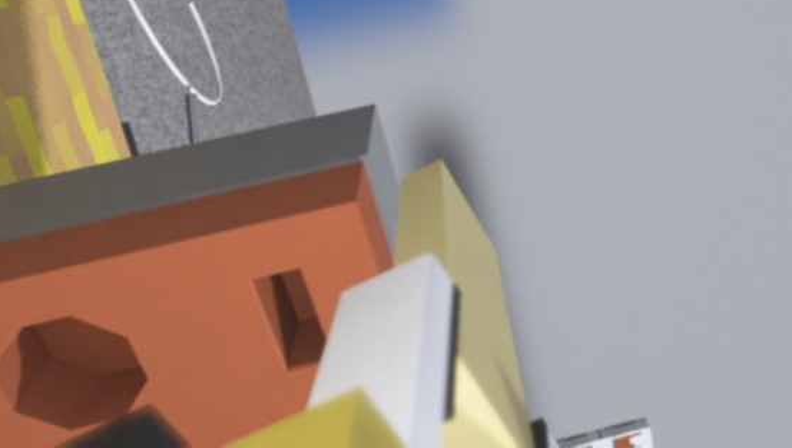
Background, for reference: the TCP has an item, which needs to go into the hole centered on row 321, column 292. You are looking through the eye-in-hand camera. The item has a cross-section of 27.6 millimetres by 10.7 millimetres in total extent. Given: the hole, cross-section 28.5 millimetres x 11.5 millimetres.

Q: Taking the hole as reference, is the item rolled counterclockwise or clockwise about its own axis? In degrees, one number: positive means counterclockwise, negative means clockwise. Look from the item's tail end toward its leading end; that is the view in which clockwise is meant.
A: 16

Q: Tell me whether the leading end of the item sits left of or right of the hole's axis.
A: Right

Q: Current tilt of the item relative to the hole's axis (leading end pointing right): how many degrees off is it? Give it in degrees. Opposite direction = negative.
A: 1

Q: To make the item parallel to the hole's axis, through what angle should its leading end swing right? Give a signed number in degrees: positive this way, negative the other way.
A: -1

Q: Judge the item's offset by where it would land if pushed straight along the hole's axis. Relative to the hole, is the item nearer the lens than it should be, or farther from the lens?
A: Nearer

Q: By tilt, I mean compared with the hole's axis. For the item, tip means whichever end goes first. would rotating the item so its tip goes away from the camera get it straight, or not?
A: no

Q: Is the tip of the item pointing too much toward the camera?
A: No

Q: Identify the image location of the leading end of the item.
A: [449, 215]

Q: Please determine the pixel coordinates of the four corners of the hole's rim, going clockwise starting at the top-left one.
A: [251, 280], [298, 269], [331, 359], [287, 370]

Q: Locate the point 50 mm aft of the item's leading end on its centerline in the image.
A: [458, 338]

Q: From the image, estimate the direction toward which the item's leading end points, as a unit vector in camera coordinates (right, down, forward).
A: [-0.15, -0.28, 0.95]

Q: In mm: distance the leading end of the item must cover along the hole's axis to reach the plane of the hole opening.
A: 2.8 mm

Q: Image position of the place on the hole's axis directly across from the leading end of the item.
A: [290, 328]

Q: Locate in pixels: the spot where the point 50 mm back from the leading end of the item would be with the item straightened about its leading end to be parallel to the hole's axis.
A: [460, 358]

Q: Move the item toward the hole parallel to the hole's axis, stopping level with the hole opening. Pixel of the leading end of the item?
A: [448, 209]
